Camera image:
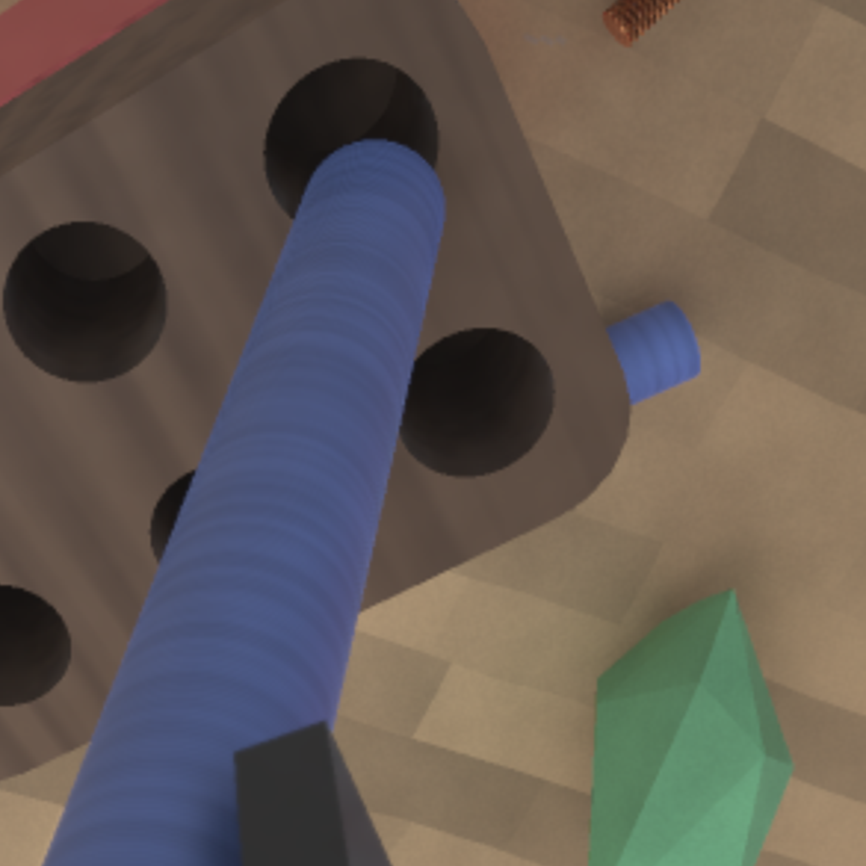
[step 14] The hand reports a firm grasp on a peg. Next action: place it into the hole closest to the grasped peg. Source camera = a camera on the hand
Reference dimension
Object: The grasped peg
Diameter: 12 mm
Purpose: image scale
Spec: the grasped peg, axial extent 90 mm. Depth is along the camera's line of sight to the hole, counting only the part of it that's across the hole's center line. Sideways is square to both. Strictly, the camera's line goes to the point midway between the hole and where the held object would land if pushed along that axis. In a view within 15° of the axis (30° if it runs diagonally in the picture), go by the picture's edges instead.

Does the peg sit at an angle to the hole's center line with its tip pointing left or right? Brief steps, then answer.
Tip at [373, 211]
50 mm back along its center line: [277, 530]
If it were straight, that would be at [470, 469]
The difference has a component of 203.5 px left
At about 16.77 px/mm, that's 203.5 / 16.77 = 12.1 mm
Its back end leans asin(12.1 / 50) = 14° that way, so its tip points right
Final answer: Right

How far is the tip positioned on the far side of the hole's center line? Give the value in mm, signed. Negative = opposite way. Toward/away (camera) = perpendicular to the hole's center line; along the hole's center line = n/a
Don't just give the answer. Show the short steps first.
Tip at [373, 211], hole at [351, 151]
Gap along the axis ≈ 1.6 mm
Pushed straight in, it lands at [371, 205]
Its miss has a component of 58.3 px away from the camera
Scale that way ≈ 11.7 px/mm
Offset = 58.3 / 11.7 = 5.0 mm
Final answer: 5.0
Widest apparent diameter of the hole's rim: 185 px
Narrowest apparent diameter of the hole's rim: 169 px
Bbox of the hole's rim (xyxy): [264, 58, 438, 237]
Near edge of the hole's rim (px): [319, 66]
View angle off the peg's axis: 23°
